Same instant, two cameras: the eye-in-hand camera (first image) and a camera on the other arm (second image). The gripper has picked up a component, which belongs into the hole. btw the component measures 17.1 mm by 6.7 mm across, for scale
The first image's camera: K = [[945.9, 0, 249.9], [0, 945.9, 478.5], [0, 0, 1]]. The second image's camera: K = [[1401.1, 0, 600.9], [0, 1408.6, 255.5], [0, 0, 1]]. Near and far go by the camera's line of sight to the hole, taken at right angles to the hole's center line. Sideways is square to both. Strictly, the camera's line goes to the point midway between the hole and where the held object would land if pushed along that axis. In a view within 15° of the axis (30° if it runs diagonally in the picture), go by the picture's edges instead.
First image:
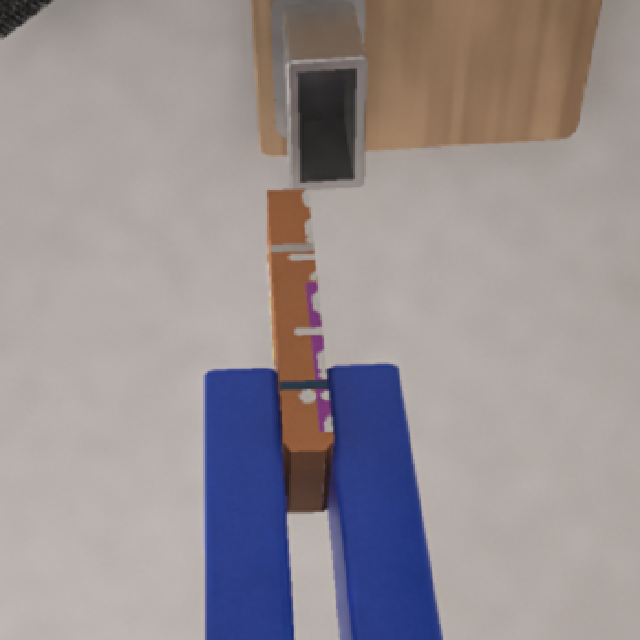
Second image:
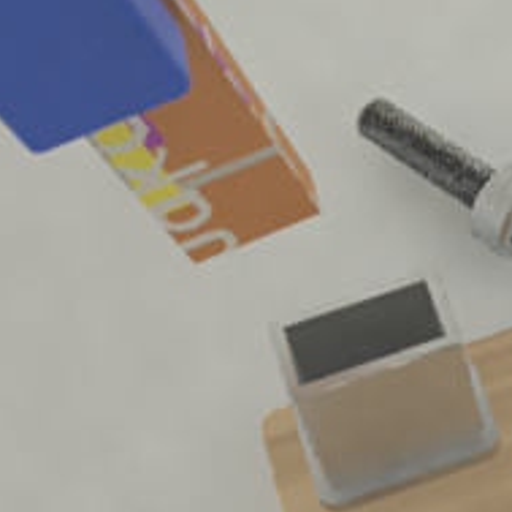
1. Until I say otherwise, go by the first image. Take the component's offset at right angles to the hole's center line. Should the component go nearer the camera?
Yes
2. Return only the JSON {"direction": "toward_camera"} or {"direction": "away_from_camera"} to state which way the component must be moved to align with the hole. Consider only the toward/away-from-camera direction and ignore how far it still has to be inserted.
{"direction": "toward_camera"}
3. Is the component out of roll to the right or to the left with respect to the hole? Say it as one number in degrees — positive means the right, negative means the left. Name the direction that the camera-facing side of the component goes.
2.2
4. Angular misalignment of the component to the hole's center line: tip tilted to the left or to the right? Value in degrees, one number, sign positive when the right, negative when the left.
0.0
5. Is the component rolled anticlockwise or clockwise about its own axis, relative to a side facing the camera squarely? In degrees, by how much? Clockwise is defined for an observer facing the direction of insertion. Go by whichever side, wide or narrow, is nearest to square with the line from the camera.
Clockwise, 4.3°
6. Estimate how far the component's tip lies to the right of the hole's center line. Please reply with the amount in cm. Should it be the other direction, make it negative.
-0.88
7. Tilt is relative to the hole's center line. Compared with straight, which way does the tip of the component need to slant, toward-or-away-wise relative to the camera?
Away from the camera
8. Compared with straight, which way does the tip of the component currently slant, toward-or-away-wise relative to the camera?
Toward the camera
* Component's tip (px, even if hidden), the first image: (286, 226)
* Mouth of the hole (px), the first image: (327, 128)
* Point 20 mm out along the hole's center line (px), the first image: (335, 183)
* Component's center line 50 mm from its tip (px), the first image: (305, 462)
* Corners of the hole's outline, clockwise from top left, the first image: (297, 72), (356, 68), (354, 179), (300, 182)
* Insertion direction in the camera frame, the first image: [-0.01, -0.71, 0.70]
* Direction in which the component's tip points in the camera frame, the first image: [-0.03, -0.82, 0.57]
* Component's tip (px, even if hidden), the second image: (257, 223)
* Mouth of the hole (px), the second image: (364, 331)
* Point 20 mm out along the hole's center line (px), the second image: (333, 243)
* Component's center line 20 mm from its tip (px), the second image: (186, 130)
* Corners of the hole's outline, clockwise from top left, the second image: (282, 327), (425, 279), (446, 336), (299, 386)
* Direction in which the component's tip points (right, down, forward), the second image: [0.20, 0.52, 0.83]
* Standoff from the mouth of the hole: 1.86 cm
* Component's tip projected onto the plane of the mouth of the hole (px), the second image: (290, 304)
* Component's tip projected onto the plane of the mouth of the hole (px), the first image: (282, 174)
